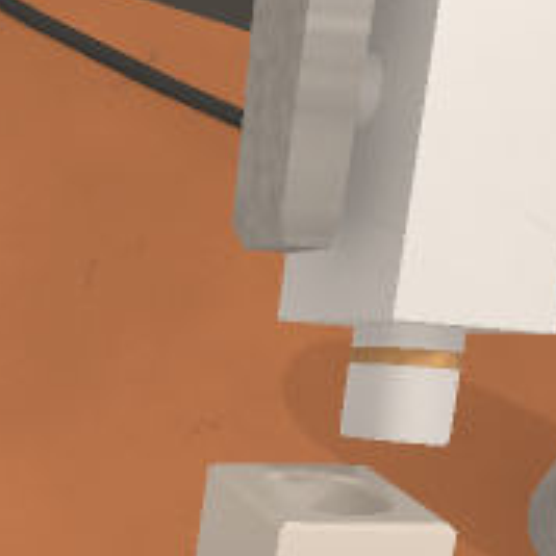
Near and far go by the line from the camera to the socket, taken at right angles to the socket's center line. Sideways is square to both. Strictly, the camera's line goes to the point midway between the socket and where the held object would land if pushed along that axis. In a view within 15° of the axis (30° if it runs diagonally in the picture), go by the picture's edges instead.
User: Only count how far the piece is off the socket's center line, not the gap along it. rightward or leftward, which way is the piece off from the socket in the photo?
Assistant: rightward

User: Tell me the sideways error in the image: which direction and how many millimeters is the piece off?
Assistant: Right, 3.3 mm

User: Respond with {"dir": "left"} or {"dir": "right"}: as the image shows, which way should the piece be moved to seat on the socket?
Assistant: {"dir": "left"}

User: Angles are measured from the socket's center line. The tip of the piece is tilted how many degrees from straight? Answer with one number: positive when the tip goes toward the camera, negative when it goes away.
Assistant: +12.3°

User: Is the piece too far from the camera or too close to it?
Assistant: Too far from the camera, by 3.3 mm.

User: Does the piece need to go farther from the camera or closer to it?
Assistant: Closer to the camera, by 3.3 mm.

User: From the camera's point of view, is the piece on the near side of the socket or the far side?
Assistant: The far side.
